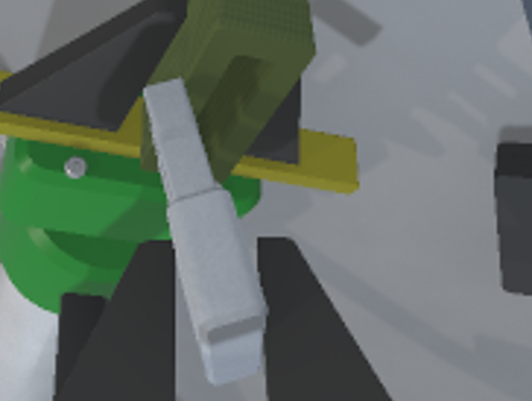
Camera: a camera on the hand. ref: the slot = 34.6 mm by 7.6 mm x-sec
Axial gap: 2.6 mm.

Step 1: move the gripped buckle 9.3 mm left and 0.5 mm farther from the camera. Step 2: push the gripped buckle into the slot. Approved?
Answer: No. That move goes the wrong way. Tilt the gripped buckle's rear end 14.7° left and 5.6° closer to the camera, pivoting on its leading end. Turn it 23.0° clockwise, as seen from its rear end. Move the gripped buckle 9.3 mm right and 0.5 mm farther from the camera. Then guide it straight in.

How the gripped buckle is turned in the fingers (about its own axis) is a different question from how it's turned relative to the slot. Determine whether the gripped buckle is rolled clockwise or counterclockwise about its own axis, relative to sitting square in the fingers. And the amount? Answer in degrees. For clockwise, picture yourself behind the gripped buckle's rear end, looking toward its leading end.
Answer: 1.1° counterclockwise
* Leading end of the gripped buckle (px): (169,126)
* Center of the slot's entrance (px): (220,115)
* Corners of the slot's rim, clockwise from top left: (235,53), (277,62), (207,166), (171,160)
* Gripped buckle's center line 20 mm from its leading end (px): (199,229)
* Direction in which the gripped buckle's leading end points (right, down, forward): [-0.26, -0.78, 0.57]
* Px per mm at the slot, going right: 5.5
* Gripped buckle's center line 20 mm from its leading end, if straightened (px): (168,228)
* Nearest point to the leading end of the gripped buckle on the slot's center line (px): (220,127)
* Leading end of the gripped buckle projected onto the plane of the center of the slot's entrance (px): (169,114)
